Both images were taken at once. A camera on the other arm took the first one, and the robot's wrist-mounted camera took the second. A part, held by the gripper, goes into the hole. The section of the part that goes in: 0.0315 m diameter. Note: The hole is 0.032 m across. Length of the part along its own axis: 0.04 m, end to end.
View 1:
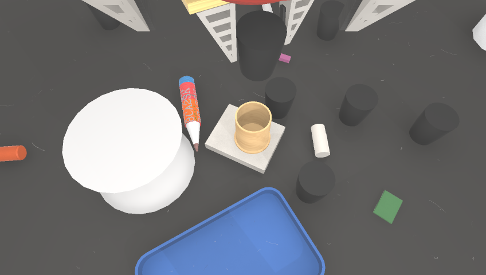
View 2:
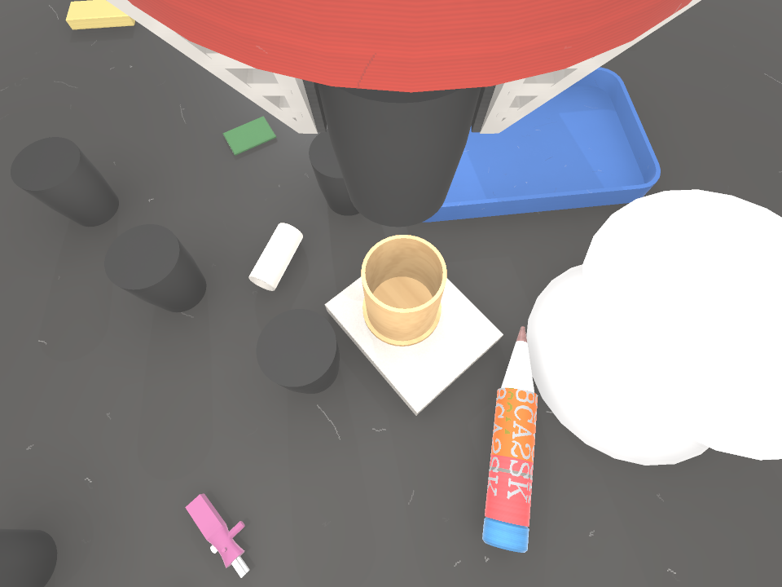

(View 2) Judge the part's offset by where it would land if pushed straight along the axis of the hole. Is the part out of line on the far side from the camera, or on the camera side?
On the camera side, 5 mm.
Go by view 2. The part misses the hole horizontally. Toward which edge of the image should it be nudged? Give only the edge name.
right
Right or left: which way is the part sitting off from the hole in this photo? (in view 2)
left
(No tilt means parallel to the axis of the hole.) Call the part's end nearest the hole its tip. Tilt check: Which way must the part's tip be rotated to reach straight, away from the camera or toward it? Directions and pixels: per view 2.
The tip must be rotated 5° away from the camera.
